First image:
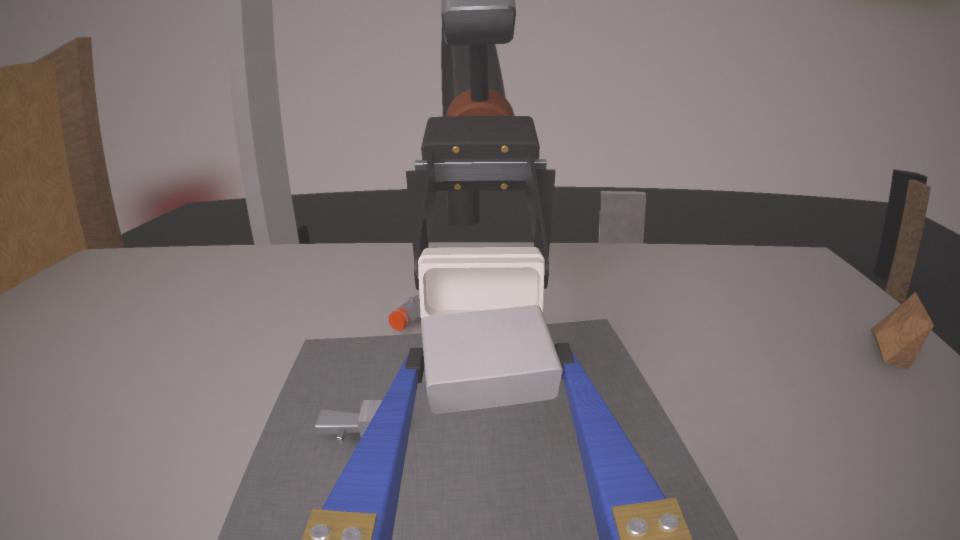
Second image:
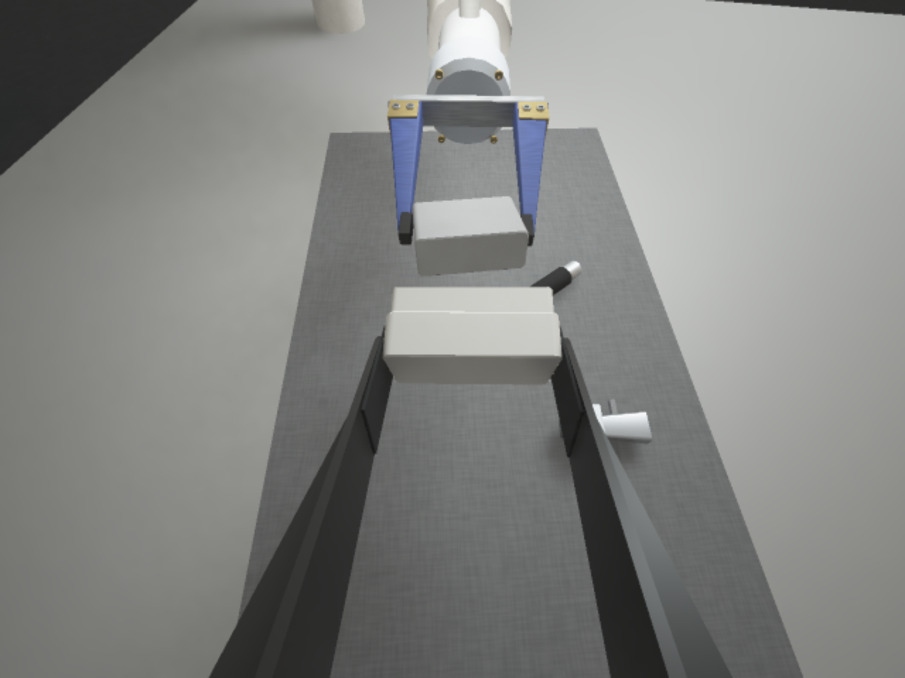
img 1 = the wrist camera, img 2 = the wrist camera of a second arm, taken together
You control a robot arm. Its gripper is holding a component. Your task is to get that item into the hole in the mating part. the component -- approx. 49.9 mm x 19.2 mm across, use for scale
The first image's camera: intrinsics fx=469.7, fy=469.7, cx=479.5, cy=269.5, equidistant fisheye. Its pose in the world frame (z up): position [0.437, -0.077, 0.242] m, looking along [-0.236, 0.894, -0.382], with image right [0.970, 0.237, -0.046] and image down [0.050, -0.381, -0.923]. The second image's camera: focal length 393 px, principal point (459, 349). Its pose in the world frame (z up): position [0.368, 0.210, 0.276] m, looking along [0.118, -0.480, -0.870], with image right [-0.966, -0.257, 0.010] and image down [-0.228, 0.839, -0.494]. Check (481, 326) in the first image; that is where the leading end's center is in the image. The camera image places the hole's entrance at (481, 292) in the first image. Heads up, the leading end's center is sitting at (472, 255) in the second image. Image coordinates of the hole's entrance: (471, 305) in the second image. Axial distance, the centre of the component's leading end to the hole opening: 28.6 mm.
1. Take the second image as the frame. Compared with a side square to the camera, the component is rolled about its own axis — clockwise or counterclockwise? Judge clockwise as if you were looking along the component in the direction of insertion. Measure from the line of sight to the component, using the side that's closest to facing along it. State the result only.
Counterclockwise
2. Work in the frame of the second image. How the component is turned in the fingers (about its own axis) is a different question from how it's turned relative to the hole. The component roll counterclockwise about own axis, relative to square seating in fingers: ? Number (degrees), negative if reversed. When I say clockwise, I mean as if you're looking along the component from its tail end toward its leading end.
-2
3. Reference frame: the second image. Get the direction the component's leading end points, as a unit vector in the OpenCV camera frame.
[0.12, 0.71, -0.70]
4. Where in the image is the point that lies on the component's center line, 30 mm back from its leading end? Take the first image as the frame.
(493, 381)
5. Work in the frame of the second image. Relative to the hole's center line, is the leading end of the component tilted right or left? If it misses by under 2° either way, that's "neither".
Right
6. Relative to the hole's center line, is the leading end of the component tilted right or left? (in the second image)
Right
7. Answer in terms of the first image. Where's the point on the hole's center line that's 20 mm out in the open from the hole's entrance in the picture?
(481, 306)
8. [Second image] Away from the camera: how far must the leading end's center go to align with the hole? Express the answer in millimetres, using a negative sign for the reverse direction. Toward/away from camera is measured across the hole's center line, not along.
-5.7
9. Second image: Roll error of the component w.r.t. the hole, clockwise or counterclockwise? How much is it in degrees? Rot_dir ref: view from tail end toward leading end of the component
Counterclockwise, 1°
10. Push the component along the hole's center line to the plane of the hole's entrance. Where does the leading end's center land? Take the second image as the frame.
(472, 312)
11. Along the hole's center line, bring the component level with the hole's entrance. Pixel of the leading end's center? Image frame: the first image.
(481, 304)
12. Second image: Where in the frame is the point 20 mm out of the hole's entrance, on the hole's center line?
(472, 263)
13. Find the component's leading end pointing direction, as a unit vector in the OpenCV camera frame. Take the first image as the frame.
[-0.14, -0.60, 0.79]
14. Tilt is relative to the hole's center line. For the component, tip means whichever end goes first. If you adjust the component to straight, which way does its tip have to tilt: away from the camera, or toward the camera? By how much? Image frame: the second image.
Away from the camera, 22 degrees
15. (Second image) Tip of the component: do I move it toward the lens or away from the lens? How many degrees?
Away from the lens, 22°
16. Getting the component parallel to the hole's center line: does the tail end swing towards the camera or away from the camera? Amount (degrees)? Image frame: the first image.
Towards, 22°
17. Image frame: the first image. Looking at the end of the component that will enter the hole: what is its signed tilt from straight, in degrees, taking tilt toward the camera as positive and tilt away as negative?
22°
